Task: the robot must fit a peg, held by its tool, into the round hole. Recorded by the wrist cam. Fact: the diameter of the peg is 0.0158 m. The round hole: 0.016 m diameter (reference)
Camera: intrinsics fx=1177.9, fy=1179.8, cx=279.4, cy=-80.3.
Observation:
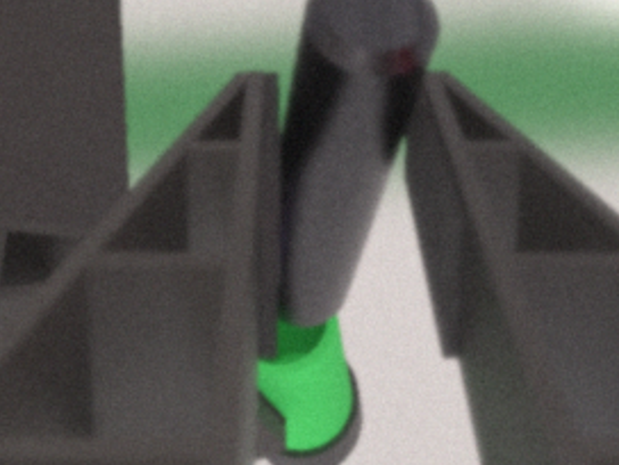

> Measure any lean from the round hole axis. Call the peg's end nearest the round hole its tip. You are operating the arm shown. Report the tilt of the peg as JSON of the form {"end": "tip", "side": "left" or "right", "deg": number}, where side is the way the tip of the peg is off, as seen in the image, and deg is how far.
{"end": "tip", "side": "left", "deg": 11}
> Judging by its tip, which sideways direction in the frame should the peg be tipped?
Right
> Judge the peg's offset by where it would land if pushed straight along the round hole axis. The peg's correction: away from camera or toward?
Toward the camera.
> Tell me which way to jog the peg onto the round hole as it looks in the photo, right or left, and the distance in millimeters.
Left, 4.5 millimeters
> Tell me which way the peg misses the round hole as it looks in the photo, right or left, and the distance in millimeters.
Right, 4.5 millimeters
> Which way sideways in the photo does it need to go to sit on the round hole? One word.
left
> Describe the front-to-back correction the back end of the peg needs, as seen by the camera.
Leaning away from the camera
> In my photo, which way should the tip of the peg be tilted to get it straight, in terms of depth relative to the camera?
Toward the camera
